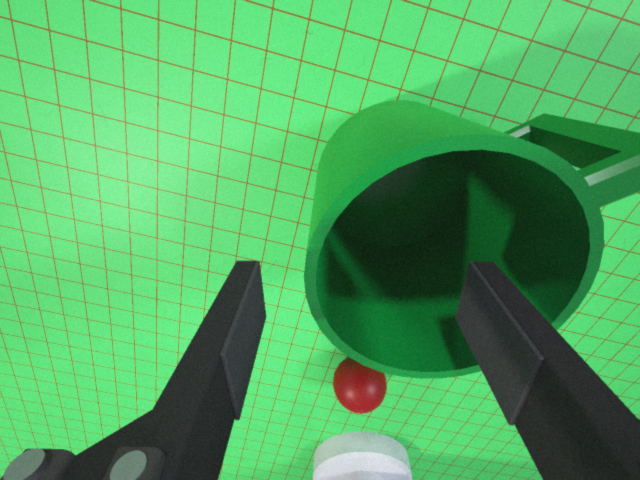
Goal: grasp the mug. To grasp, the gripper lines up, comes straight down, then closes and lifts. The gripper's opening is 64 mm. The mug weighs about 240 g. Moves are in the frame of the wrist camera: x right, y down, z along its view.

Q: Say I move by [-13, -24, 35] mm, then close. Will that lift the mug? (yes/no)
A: yes

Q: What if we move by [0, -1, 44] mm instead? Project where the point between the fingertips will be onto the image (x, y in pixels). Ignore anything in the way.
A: [348, 273]

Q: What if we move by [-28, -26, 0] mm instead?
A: [276, 210]

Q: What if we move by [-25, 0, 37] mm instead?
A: [292, 277]

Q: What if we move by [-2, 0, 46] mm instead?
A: [344, 275]
